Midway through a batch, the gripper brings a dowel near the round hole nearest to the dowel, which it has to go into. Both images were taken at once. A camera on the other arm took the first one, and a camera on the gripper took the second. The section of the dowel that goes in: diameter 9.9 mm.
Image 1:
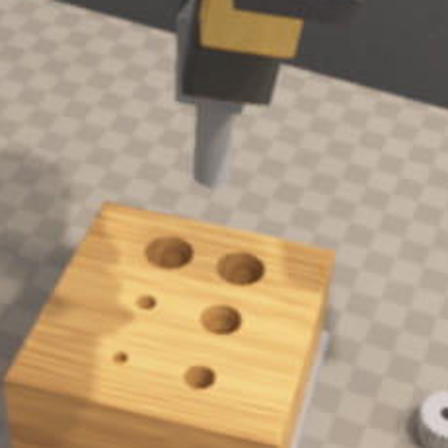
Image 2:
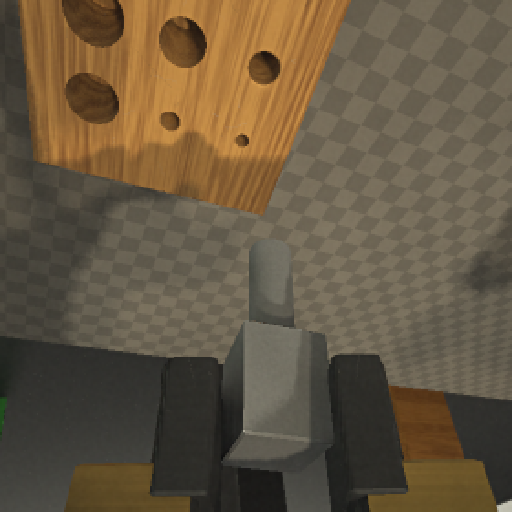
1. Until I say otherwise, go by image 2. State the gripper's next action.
It's lined up and straight, so guide it straight in.
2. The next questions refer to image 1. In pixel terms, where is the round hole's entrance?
(199, 376)
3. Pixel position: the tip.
(211, 179)
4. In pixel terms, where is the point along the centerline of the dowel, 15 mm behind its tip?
(214, 133)
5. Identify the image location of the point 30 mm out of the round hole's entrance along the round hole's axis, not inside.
(203, 310)
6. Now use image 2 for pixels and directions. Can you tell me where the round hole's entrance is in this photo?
(264, 69)
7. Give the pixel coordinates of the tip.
(269, 249)
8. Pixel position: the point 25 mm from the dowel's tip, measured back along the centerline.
(271, 336)
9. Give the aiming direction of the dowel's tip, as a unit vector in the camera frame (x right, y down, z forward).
[-0.01, -0.85, 0.52]
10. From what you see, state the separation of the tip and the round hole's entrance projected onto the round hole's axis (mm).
80.2
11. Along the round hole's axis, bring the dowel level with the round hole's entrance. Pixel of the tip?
(264, 69)
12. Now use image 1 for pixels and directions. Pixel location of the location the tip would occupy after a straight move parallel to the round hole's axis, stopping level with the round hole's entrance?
(199, 376)
